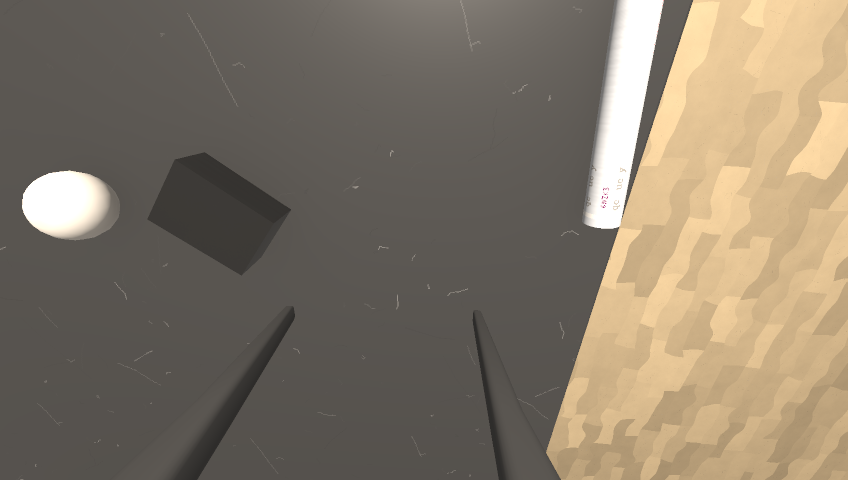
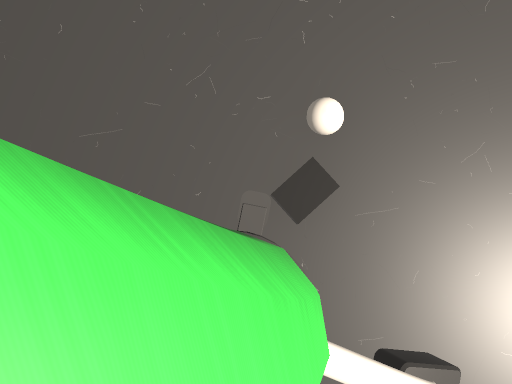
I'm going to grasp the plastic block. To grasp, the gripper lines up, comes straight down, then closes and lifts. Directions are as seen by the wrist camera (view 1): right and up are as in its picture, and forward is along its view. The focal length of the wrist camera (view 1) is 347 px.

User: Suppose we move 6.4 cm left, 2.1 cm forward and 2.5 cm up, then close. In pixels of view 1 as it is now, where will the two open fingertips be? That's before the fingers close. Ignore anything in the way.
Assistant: [181, 253] and [336, 256]

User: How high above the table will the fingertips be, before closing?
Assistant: 0.8 cm

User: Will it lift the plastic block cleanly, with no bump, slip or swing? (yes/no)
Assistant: no
